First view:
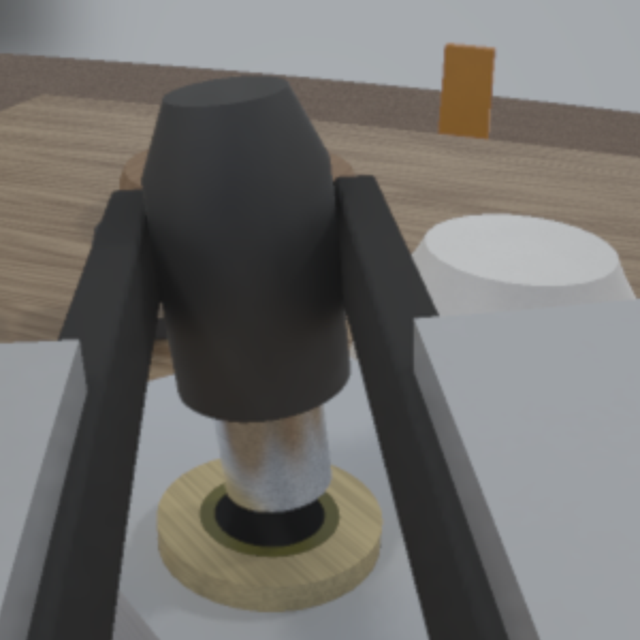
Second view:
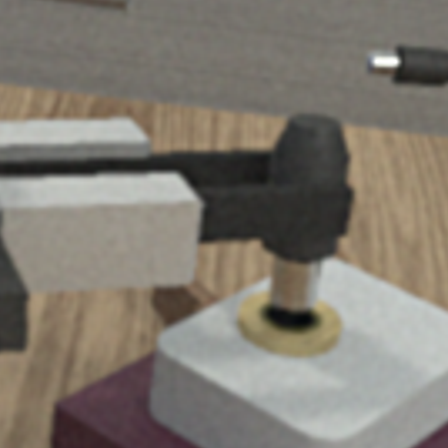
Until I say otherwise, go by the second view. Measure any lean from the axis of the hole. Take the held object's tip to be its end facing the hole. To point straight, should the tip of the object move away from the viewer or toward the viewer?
away
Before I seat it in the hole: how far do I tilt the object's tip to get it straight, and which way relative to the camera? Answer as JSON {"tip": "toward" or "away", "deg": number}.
{"tip": "away", "deg": 7}
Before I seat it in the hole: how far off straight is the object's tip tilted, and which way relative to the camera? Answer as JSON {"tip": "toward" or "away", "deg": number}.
{"tip": "toward", "deg": 7}
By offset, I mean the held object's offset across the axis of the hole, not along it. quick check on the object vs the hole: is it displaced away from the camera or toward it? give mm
toward the camera, 1.2 mm
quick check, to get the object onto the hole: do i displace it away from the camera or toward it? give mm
away from the camera, 1.2 mm
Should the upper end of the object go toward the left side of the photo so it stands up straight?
No
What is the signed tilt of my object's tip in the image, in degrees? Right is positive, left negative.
4°
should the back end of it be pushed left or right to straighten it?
right
